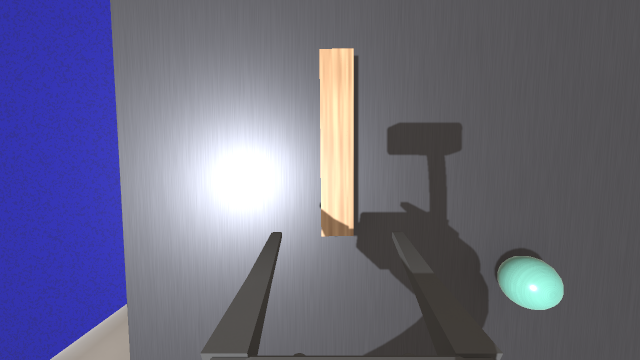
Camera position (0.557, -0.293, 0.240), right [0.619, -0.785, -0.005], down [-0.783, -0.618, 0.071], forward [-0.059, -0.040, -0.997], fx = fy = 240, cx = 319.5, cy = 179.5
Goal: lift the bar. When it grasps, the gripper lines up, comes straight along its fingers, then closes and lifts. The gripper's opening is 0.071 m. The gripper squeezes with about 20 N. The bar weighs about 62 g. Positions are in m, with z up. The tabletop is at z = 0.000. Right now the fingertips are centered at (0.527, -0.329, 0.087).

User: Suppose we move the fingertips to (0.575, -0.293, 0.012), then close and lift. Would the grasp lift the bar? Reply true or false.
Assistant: true

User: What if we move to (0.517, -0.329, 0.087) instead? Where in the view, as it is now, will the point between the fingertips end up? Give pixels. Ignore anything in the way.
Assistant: (327, 246)

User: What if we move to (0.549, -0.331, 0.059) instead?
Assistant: (353, 202)
